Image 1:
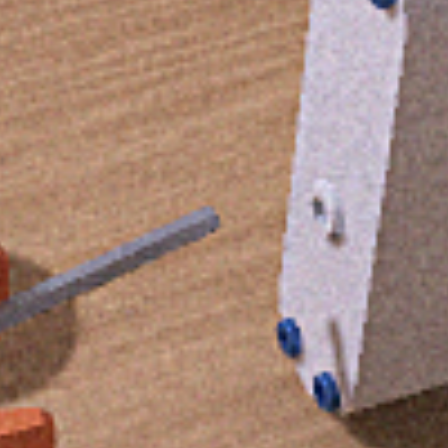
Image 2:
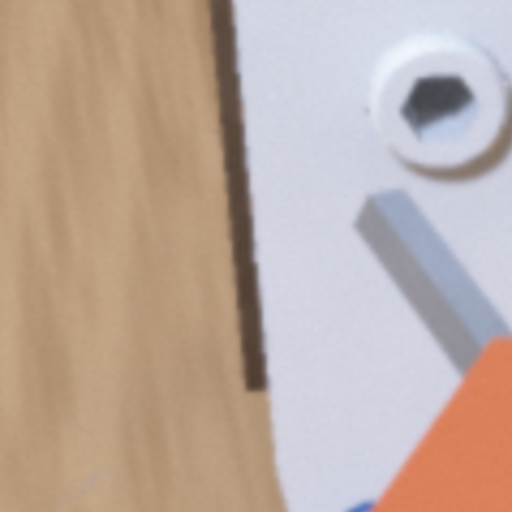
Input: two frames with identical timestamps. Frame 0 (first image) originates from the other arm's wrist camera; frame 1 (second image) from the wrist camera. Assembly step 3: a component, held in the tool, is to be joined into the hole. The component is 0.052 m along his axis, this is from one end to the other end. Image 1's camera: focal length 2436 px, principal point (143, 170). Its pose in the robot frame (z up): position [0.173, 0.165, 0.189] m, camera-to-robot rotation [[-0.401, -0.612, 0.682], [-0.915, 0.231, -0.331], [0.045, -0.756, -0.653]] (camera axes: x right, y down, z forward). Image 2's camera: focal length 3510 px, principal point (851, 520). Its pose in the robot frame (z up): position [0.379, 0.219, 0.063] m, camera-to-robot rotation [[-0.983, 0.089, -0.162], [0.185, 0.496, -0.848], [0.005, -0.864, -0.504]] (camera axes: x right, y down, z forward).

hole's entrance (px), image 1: (319, 211)
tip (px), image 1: (213, 217)
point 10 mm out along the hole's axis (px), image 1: (247, 230)
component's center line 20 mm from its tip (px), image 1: (82, 279)
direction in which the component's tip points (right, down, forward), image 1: [0.80, -0.36, 0.47]
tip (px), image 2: (387, 218)
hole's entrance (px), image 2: (440, 108)
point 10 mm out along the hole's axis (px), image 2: (457, 186)
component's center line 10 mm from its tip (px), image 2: (448, 300)
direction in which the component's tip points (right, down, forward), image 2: [-0.40, -0.47, 0.79]
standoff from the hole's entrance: 13 mm
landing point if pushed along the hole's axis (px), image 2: (369, 116)
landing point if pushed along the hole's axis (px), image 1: (305, 193)
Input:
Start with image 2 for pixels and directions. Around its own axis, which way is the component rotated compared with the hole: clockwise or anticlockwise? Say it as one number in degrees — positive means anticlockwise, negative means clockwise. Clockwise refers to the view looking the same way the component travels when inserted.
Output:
0
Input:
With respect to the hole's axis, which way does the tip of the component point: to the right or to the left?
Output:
left
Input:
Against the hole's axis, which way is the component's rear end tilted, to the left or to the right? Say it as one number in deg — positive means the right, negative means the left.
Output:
+13
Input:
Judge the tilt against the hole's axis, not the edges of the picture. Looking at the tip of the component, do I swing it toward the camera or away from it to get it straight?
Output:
Away
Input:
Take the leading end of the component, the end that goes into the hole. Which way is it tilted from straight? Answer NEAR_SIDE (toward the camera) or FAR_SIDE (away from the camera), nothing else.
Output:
NEAR_SIDE
